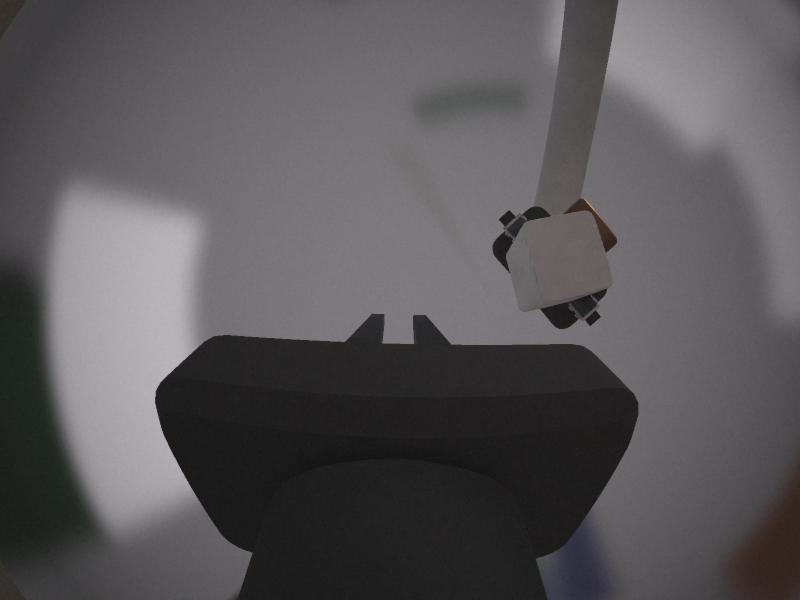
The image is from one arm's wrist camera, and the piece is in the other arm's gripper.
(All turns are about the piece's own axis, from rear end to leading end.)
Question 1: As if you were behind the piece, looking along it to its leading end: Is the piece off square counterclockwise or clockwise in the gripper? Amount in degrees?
27.7° counterclockwise

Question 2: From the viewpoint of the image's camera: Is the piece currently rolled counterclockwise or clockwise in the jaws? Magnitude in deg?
27.7° clockwise
